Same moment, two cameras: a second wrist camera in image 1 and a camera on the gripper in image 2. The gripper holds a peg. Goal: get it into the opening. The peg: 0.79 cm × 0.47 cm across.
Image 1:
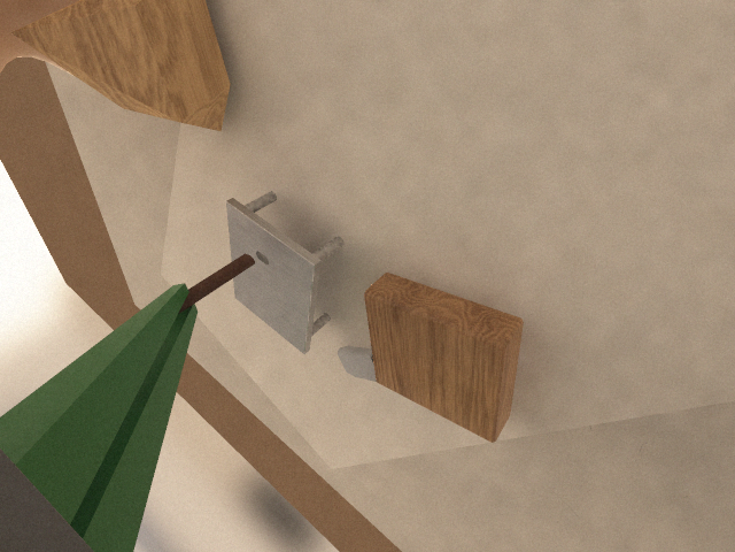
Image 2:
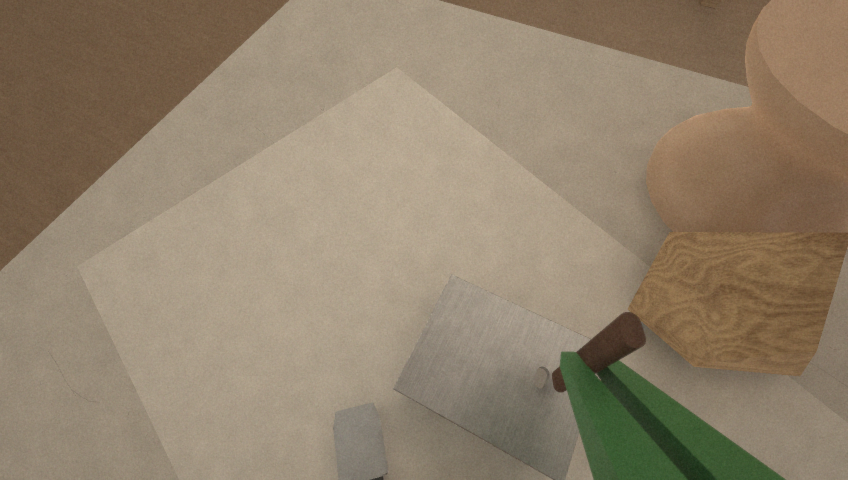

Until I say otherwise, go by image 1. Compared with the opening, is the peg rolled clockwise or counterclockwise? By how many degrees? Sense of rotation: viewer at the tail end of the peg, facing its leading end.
Counterclockwise, 27°
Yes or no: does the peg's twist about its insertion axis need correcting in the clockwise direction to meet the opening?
Yes
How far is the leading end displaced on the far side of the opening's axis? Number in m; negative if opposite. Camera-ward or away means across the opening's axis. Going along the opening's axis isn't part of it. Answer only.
-0.004
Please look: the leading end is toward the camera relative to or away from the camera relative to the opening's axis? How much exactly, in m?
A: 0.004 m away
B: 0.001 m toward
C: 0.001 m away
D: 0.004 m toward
D
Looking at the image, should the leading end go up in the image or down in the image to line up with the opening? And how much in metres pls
Down, 0.003 m
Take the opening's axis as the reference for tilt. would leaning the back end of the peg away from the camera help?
no
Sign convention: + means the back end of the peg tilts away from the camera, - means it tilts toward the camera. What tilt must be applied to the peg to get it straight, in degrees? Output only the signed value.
-5
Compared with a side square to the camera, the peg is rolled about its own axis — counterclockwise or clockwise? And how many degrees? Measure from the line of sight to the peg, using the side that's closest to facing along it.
Can't tell exactly from this view: somewhere between 32° clockwise and 3° clockwise. I'd look again from closer, or from another side.
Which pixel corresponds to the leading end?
[249, 258]
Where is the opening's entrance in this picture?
[262, 258]
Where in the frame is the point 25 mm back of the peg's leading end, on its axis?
[200, 290]
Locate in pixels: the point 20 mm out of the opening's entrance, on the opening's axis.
[227, 281]
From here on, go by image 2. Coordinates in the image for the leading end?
[559, 381]
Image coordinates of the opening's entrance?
[541, 377]
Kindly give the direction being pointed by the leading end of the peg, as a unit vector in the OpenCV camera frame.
[0.07, 0.50, 0.86]
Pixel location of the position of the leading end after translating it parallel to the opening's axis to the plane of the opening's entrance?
[553, 383]
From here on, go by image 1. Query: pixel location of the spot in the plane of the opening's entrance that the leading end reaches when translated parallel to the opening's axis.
[262, 250]
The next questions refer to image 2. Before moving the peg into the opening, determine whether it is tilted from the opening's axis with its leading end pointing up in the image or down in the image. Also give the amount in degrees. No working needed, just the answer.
Down, 5°
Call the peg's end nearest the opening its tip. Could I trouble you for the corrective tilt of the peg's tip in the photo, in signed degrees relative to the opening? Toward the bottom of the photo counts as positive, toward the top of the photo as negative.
-5°
